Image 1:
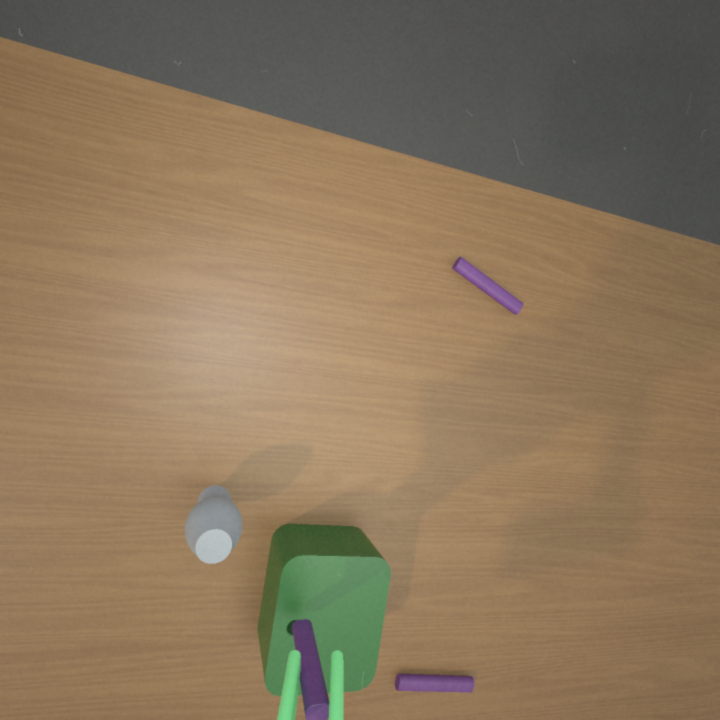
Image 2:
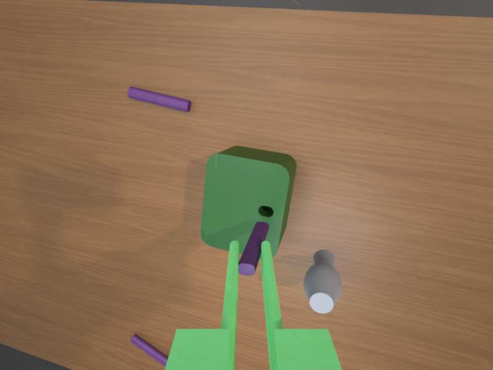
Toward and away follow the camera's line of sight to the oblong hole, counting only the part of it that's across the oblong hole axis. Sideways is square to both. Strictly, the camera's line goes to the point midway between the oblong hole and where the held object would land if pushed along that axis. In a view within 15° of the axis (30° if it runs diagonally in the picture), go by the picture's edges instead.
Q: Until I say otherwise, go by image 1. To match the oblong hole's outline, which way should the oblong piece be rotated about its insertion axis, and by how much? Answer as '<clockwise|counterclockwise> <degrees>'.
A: clockwise 7

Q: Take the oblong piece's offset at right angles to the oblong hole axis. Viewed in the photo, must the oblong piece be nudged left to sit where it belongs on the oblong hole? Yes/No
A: Yes

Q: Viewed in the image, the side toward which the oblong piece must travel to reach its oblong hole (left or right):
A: Left

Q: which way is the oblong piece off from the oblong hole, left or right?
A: right

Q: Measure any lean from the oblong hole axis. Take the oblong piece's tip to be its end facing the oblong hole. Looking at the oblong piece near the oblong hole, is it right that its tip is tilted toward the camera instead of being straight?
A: No

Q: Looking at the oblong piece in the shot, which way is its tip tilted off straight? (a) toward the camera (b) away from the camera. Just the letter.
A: b

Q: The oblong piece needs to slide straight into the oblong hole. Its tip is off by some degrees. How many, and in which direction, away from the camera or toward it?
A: 2 degrees, away from the camera.

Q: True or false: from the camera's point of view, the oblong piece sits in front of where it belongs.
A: True

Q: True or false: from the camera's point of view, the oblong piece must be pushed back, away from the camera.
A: True

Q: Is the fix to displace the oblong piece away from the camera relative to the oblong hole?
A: Yes

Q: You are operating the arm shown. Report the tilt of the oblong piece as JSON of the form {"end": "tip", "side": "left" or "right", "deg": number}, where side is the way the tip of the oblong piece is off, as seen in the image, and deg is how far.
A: {"end": "tip", "side": "right", "deg": 4}

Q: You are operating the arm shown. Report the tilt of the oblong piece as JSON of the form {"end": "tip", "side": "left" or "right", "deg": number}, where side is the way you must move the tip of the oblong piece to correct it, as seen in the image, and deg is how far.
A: {"end": "tip", "side": "left", "deg": 4}

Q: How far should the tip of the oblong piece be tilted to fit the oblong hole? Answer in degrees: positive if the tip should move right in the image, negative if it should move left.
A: -4°
